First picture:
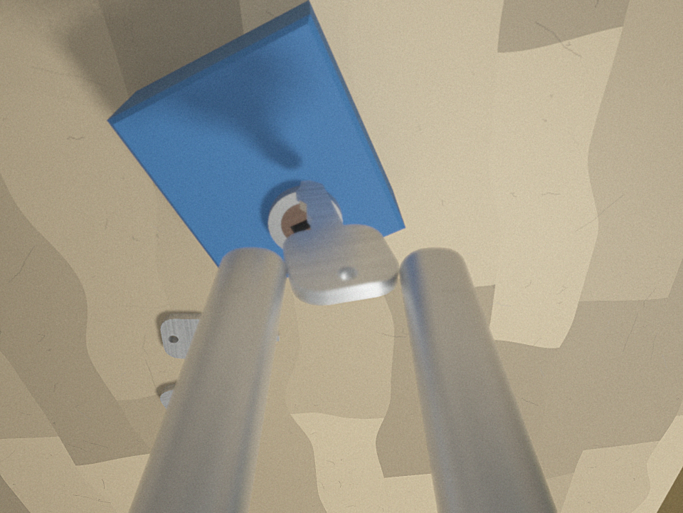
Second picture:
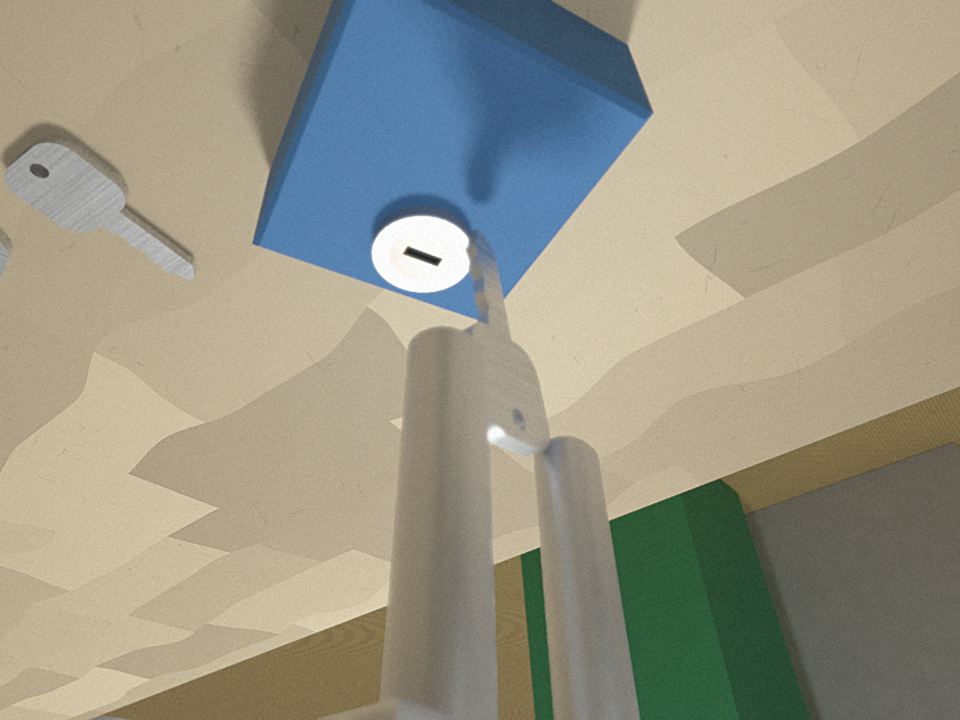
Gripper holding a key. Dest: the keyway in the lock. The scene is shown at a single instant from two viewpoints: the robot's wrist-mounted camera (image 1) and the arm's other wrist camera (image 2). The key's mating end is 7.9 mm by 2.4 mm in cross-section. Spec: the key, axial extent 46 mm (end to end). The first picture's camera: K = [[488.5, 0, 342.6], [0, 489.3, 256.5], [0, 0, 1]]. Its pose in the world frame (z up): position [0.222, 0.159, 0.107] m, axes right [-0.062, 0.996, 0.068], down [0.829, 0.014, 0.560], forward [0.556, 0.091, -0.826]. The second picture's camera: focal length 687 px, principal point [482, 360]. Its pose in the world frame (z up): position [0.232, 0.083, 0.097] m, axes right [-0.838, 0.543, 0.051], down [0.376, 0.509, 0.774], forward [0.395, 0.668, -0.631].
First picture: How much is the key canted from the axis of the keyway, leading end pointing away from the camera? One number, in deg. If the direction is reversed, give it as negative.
-1
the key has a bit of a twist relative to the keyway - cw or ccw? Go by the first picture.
cw
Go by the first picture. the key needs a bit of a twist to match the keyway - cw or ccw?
ccw
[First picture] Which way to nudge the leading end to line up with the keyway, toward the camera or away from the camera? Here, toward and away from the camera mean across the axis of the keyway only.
away
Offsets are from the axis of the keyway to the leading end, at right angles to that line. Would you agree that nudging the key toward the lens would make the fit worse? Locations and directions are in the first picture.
Yes
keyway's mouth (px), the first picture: [305, 224]
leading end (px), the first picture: [305, 184]
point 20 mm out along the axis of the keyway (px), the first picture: [306, 265]
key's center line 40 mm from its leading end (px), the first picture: [345, 275]
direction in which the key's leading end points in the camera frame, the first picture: [-0.26, -0.56, 0.79]
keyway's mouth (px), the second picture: [422, 256]
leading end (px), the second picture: [475, 233]
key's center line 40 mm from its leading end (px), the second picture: [509, 414]
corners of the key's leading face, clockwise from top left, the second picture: [467, 233], [477, 228], [484, 233], [474, 239]
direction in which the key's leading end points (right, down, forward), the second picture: [-0.15, -0.86, 0.49]
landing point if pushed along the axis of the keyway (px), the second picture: [475, 226]
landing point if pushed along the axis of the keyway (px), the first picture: [305, 181]
